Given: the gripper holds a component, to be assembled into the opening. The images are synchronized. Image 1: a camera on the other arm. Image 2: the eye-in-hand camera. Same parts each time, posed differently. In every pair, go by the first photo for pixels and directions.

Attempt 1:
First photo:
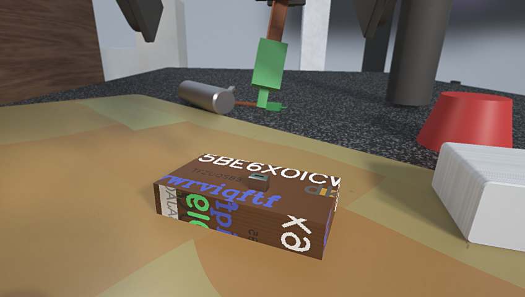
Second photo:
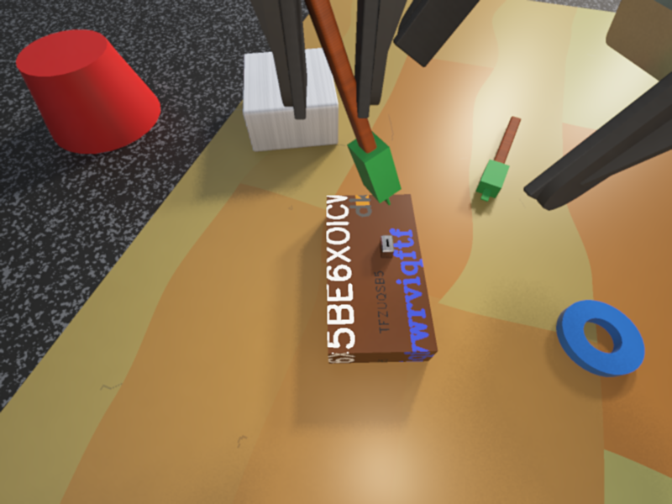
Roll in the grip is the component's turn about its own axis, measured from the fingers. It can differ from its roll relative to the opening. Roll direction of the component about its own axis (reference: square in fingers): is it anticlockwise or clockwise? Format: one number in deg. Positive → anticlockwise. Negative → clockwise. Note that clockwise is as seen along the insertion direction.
26
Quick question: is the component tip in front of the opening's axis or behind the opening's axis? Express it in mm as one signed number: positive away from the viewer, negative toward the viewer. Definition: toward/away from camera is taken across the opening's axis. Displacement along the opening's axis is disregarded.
3.7
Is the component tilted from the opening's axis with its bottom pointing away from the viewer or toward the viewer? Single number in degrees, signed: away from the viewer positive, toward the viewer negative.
-17
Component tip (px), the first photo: (261, 107)

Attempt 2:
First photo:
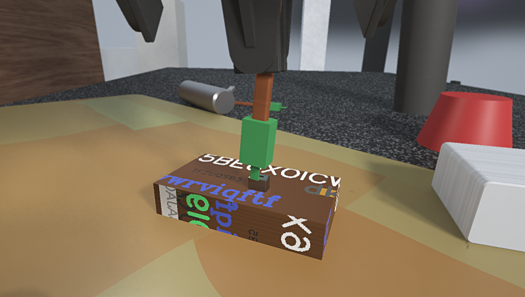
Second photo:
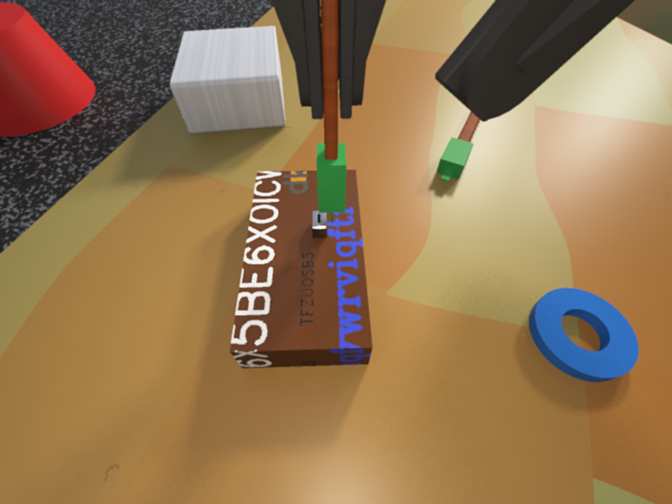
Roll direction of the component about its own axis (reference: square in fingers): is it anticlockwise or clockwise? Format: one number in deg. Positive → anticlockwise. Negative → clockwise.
0
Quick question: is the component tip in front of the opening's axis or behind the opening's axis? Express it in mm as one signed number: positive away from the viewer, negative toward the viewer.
-3.7
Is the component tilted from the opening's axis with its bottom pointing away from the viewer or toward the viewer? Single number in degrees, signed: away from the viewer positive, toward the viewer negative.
2
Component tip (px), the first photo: (254, 179)

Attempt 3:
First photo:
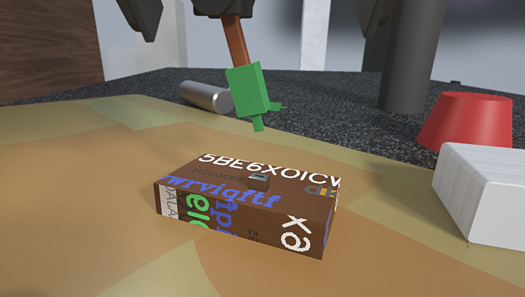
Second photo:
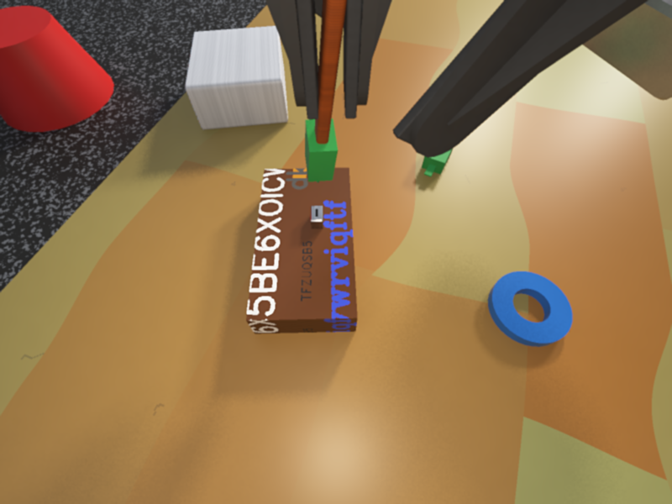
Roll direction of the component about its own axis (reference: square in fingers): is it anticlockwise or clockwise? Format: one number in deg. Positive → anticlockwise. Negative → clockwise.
6
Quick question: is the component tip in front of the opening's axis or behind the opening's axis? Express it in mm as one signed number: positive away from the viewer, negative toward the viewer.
-1.4
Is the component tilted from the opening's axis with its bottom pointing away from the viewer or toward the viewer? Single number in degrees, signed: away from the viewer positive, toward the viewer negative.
0
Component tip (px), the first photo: (259, 131)

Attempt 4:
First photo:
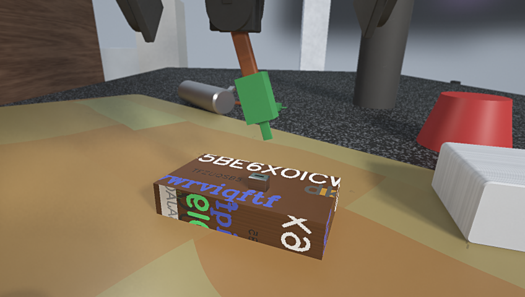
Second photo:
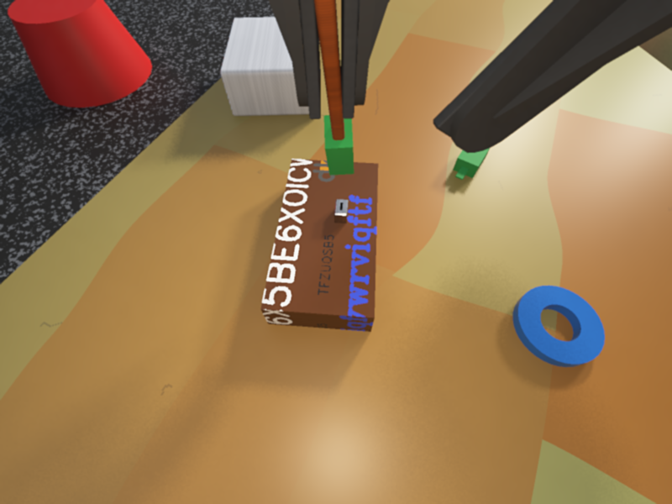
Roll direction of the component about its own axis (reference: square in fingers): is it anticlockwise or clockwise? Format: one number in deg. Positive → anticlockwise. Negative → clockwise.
1
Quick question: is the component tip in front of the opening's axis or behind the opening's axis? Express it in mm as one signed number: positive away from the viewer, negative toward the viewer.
-1.2
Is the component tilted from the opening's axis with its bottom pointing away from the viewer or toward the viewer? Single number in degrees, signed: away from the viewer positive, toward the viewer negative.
-9
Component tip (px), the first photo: (268, 139)
